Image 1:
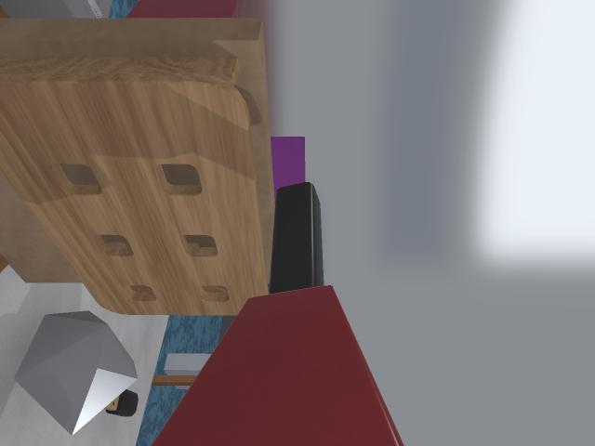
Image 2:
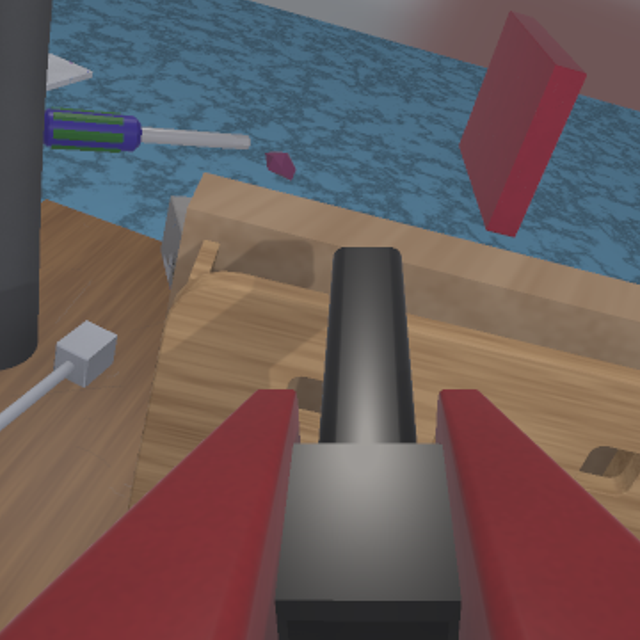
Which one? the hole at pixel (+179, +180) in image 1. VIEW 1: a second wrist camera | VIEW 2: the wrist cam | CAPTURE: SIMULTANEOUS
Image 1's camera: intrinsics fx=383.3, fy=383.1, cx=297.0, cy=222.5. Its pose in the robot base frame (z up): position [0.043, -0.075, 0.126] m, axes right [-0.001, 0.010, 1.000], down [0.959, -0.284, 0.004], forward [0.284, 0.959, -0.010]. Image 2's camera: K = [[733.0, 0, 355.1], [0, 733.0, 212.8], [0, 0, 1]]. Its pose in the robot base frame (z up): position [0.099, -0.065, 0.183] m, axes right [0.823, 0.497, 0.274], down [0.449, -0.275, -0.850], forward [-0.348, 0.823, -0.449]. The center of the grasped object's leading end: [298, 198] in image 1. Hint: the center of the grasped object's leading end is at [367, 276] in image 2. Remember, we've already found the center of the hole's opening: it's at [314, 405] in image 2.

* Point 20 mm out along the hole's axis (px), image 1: [161, 234]
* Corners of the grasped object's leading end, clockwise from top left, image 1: [273, 188], [312, 180], [321, 208], [286, 215]
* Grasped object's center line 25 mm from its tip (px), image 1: [297, 275]
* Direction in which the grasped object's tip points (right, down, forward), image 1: [0.01, -0.73, 0.68]
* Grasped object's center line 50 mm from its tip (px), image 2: [367, 572]
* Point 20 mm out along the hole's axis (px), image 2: [306, 494]
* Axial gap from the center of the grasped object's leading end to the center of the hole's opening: 7 mm
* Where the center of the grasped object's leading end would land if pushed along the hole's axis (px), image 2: [367, 252]
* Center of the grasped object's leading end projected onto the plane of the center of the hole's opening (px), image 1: [298, 181]

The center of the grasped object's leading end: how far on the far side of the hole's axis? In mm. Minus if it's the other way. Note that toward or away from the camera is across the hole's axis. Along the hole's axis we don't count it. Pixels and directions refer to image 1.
-8

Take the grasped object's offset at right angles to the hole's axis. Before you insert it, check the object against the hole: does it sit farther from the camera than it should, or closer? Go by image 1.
Closer

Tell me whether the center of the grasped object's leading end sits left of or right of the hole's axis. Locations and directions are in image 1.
Right

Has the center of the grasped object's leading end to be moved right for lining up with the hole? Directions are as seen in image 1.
No

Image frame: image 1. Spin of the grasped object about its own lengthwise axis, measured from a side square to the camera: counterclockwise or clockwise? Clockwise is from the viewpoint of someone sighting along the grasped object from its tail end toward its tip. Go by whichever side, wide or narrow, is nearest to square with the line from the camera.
Counterclockwise

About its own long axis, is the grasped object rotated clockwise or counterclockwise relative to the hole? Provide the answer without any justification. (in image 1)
Counterclockwise

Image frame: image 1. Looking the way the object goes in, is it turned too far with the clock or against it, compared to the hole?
Against it

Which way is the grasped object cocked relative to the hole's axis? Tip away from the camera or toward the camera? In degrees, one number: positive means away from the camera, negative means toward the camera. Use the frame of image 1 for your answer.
0

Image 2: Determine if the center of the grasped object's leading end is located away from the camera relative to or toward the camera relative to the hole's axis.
Toward

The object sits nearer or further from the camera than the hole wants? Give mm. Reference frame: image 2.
Nearer, 33 mm.
